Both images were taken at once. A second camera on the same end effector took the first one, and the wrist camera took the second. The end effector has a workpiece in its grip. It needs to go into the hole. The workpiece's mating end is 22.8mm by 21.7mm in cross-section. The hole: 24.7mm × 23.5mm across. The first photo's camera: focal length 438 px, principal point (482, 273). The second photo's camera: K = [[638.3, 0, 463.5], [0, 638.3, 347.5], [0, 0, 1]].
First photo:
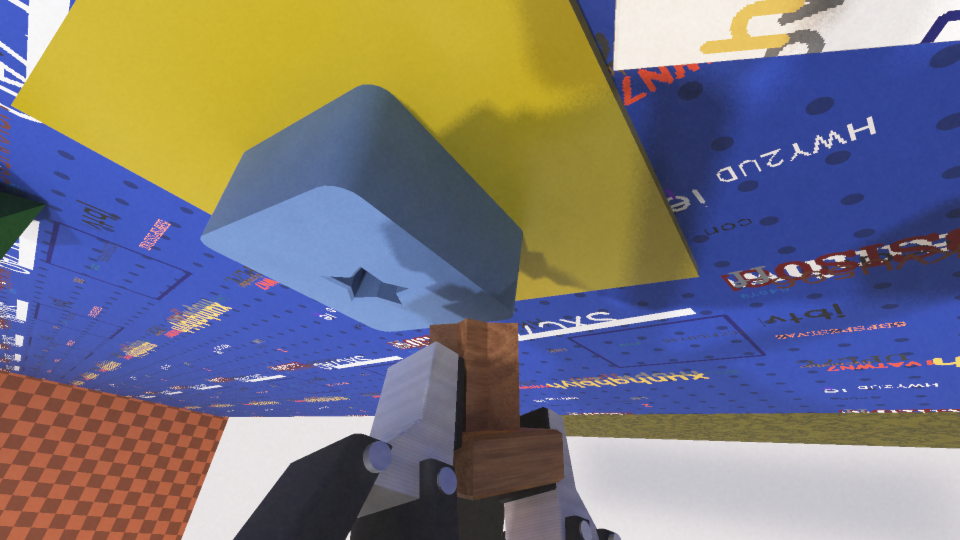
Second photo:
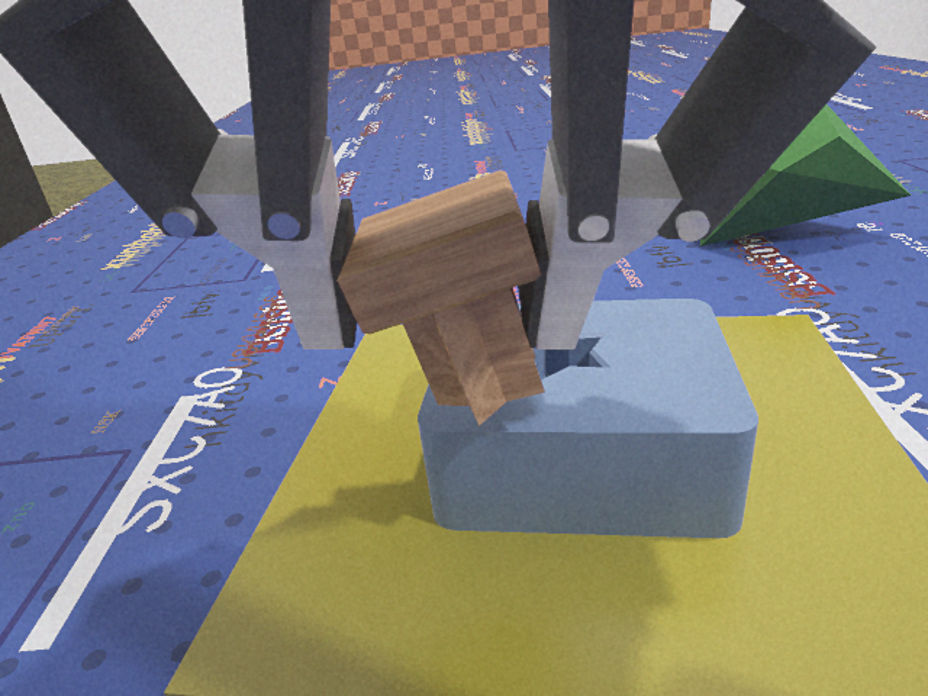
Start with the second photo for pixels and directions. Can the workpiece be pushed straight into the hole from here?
No. Swing the workpiece's back end 13° right, pivoting on its leading end. Turn it 10° clockwise, as seen from its back end. Shift the workpiece 14.9 mm right and 29.4 mm away from the camera. Then slide it straight in.
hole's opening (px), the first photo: (371, 289)
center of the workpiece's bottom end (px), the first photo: (475, 326)
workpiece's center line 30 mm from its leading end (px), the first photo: (474, 448)
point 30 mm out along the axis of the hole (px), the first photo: (341, 393)
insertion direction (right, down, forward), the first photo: [0.14, -0.88, 0.45]
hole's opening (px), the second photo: (559, 349)
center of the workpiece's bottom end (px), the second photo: (493, 387)
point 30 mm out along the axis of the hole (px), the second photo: (555, 233)
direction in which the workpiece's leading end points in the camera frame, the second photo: [0.33, 0.83, 0.45]
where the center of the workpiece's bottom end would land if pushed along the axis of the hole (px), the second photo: (497, 424)
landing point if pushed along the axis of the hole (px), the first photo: (480, 294)

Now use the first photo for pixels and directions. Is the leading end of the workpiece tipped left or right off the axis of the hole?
left
